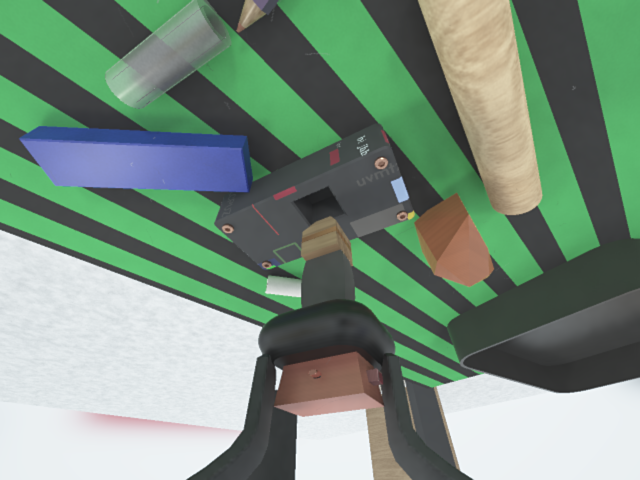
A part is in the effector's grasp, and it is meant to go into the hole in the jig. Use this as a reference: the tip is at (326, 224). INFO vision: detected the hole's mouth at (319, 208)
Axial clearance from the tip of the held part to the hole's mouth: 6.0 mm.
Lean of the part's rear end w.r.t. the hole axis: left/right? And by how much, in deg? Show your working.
Tip at (326, 224)
50 mm back along its center line: (328, 333)
If it were straight, that would be at (332, 333)
The difference has a component of 4.0 px left
At about 3.16 px/mm, that's 4.0 / 3.16 = 1.3 mm
Its rear end leans asin(1.3 / 50) = 1° that way, so its tip points right
Final answer: Left, 1°

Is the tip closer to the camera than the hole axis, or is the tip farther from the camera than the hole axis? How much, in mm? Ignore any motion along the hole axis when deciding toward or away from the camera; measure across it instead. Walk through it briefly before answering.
Tip at (326, 224), hole at (319, 208)
Gap along the axis ≈ 6.0 mm
Pushed straight in, it lands at (326, 215)
Its miss has a component of 6.8 px farther from the camera
Scale that way ≈ 1.66 px/mm
Offset = 6.8 / 1.66 = 4.1 mm
Final answer: Farther, 4.1 mm

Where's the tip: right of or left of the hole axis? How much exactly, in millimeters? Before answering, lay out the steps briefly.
Tip at (326, 224), hole at (319, 208)
Gap along the axis ≈ 6.0 mm
Pushed straight in, it lands at (326, 215)
Its miss has a component of 6.6 px right
Scale that way ≈ 2.19 px/mm
Offset = 6.6 / 2.19 = 3.0 mm
Final answer: Right, 3.0 mm

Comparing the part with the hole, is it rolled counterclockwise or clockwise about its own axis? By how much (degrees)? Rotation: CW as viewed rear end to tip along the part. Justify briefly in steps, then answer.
Across its tip, its midline runs from (319, 227) to (334, 221)
Matched to the hole, that would run from (319, 226) to (334, 221)
So it's rolled about 1° counterclockwise
Final answer: Counterclockwise, 1°

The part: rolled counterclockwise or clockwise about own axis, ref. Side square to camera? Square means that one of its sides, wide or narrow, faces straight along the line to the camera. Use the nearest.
Counterclockwise

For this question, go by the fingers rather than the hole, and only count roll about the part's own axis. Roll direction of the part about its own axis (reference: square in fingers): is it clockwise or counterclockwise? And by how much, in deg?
Counterclockwise, 27°
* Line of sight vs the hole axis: 40°
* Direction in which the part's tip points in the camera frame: [-0.01, -0.71, 0.70]
